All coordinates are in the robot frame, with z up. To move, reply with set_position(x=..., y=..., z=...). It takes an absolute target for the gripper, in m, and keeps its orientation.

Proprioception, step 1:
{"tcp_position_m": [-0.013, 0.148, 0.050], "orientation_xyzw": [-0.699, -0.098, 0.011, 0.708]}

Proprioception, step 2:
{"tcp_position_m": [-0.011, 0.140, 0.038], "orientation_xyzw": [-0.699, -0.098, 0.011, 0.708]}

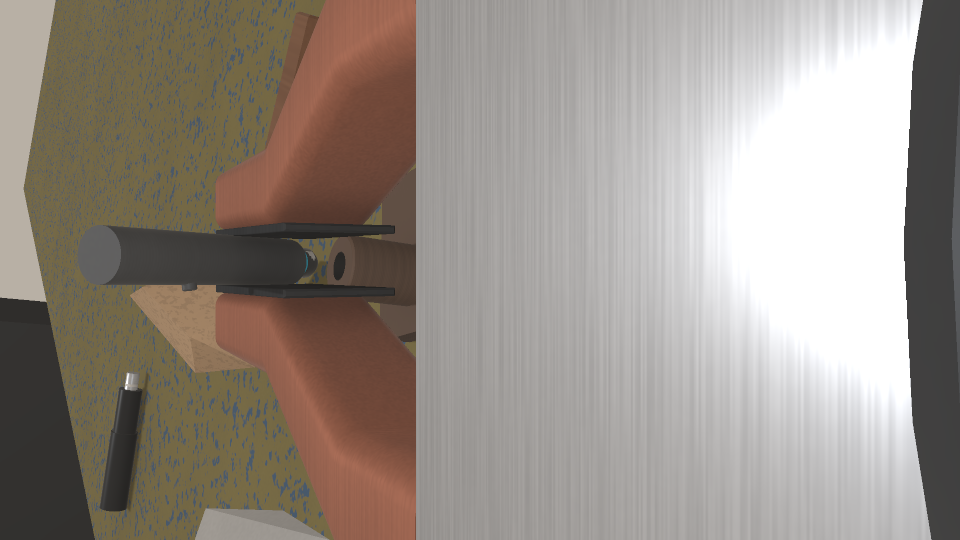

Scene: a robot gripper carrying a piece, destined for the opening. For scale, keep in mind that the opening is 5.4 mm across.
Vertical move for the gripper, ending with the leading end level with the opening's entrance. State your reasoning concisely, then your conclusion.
Now at [-0.011, 0.140, 0.038]
Move by [0.000, 0.000, -0.009]
x: -0.011 + 0.000 = -0.011
y: 0.140 + 0.000 = 0.140
z: 0.038 - 0.009 = 0.029
Answer: set_position(x=-0.011, y=0.140, z=0.029)
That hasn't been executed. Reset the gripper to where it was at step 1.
set_position(x=-0.013, y=0.148, z=0.050)
